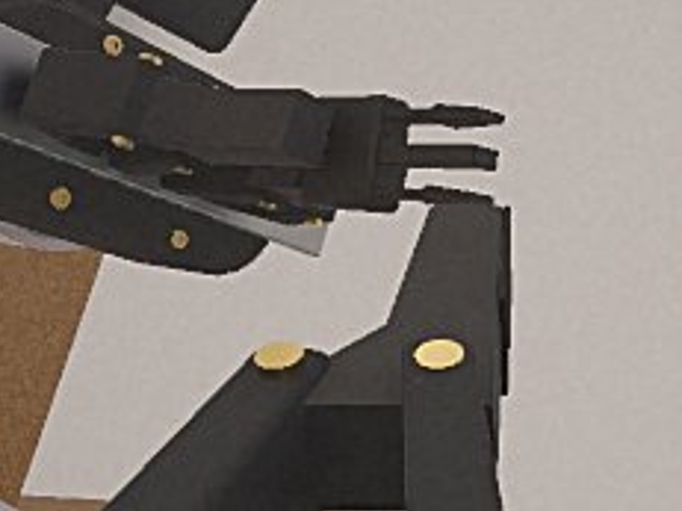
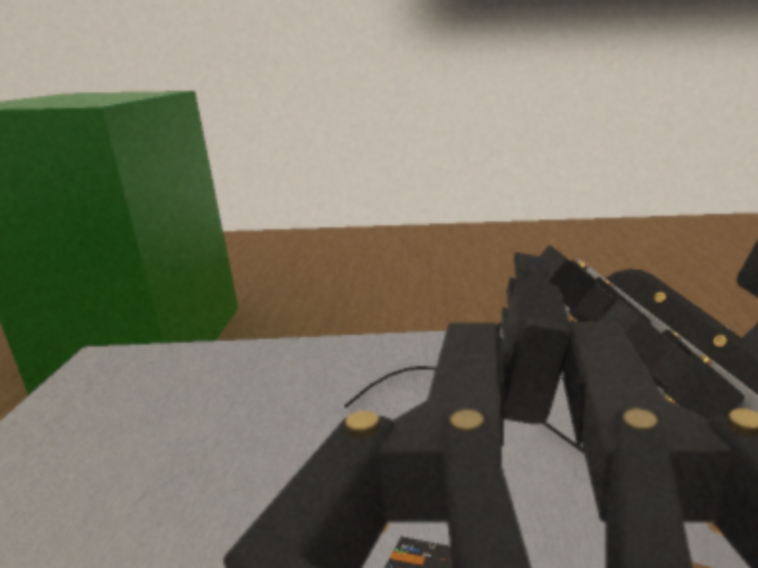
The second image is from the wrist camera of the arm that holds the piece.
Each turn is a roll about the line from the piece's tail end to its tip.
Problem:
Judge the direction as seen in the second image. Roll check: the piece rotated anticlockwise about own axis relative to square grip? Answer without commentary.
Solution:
no
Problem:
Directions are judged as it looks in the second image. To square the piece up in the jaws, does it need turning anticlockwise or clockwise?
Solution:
anticlockwise
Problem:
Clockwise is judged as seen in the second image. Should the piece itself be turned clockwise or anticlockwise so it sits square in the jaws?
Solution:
anticlockwise
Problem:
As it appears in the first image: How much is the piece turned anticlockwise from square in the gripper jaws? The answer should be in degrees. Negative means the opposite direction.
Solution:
12
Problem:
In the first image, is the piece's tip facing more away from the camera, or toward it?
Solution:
toward
